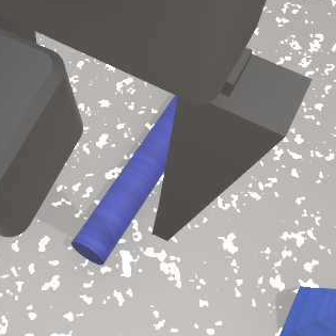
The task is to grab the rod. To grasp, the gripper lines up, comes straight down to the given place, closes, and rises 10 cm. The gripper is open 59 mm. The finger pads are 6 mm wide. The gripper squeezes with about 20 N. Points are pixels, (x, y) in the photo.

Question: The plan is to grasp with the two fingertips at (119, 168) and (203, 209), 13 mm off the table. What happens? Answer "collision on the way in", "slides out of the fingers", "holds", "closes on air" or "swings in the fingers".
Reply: holds
